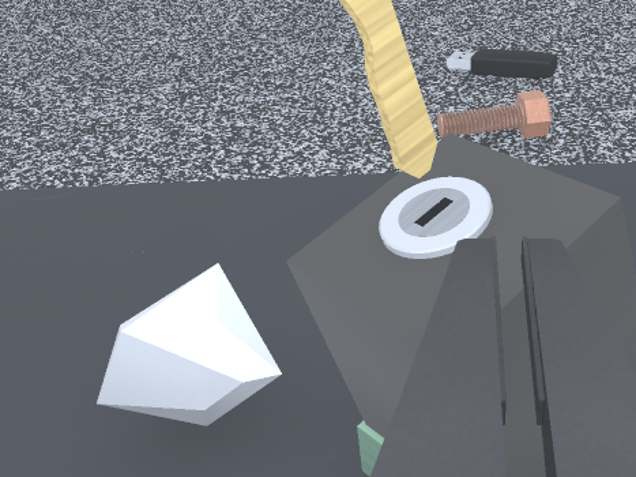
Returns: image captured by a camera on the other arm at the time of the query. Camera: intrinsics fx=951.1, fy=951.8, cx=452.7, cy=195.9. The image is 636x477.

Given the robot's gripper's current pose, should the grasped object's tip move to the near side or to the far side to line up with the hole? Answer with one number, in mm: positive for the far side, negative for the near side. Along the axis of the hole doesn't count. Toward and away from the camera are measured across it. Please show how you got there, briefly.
Leading end at [420, 172], hole at [433, 211]
Gap along the axis ≈ 27.1 mm
Pushed straight in, it lands at [466, 306]
Its miss has a component of 99.7 px to the near side
Scale that way ≈ 3.79 px/mm
Offset = 99.7 / 3.79 = 26.3 mm
Final answer: 26.3
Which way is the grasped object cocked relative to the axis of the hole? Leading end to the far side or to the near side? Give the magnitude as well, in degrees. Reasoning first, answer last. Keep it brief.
Leading end at [420, 172]
20 mm back along its center line: [378, 50]
If it were straight, that would be at [378, 50]
The difference has a component of 0.0 px to the far side
At about 3.55 px/mm, that's 0.0 / 3.55 = 0.0 mm
Its back end leans asin(0.0 / 20) = 0° that way
Final answer: 0°
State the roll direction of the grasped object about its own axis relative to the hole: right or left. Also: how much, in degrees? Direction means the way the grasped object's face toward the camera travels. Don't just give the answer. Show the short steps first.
Across its leading end, its midline runs from [414, 176] to [425, 168]
Matched to the hole, that would run from [414, 176] to [425, 168]
So it's rolled about 0°
Final answer: 0°
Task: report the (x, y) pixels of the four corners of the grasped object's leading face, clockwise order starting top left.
[410, 174], [421, 166], [430, 169], [419, 178]
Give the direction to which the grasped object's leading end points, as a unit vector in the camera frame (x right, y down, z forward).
[0.25, 0.77, 0.59]
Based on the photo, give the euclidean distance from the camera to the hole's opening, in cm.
17.1 cm
